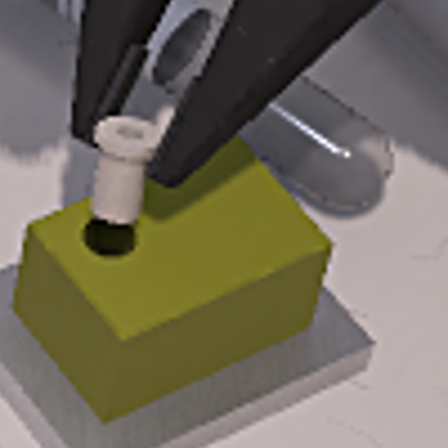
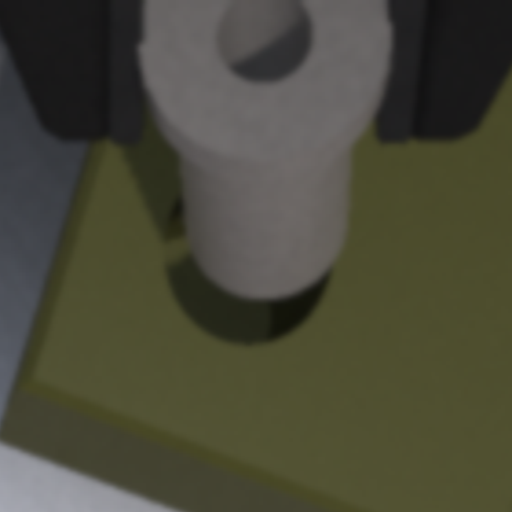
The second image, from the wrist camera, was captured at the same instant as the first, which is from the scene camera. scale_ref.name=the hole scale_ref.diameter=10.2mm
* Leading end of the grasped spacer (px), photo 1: [115, 210]
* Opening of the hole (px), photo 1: [109, 237]
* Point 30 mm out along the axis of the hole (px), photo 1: [132, 132]
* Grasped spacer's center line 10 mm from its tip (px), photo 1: [123, 164]
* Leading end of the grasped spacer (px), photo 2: [266, 218]
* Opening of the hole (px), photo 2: [248, 252]
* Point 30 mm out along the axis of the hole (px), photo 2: [353, 119]
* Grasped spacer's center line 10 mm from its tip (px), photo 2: [265, 115]
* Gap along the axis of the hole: 7.4 mm
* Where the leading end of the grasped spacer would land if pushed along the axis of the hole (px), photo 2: [245, 246]
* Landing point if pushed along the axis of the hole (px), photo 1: [109, 235]

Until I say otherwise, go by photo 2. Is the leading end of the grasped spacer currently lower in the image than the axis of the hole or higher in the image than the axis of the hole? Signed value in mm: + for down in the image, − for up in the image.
-0.3

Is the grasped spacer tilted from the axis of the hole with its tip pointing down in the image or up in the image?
Down

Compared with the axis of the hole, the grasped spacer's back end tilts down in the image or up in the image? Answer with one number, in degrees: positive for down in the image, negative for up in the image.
-17.2

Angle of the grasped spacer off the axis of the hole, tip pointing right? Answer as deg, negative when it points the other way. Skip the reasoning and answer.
10.0

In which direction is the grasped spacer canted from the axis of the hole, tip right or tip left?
Right
